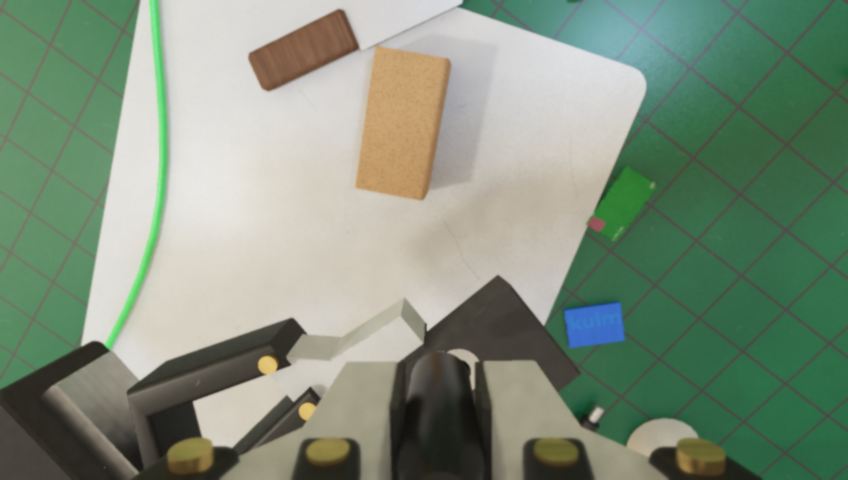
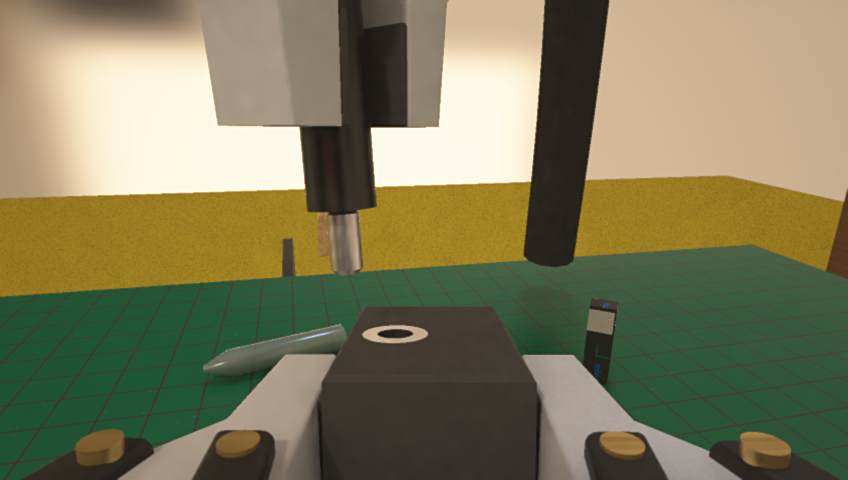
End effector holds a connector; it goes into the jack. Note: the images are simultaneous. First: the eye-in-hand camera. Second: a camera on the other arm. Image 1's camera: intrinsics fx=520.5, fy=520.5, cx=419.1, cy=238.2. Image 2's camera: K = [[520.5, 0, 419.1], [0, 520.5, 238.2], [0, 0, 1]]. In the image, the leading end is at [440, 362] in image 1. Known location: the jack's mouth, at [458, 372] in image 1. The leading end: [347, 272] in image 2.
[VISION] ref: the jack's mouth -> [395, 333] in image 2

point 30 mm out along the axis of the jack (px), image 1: [478, 429]
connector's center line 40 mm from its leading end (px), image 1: [440, 455]
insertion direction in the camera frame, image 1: [-0.05, -0.09, 0.99]
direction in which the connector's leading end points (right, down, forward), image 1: [0.04, -0.09, 1.00]
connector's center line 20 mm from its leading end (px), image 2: [337, 154]
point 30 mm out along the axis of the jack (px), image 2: [393, 158]
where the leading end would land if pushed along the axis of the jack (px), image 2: [348, 334]
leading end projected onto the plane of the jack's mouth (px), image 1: [436, 347]
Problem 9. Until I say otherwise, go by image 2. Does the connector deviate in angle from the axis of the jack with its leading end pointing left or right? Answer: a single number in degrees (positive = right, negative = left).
4
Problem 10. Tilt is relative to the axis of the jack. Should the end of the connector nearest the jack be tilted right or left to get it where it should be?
left
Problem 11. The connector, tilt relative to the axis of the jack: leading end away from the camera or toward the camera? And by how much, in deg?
away, 3°
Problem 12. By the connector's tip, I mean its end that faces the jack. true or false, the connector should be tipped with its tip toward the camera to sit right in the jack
true
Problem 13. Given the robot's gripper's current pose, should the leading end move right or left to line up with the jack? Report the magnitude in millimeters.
right, 8.0 mm
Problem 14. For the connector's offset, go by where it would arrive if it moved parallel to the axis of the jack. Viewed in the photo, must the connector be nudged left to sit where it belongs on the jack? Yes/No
No
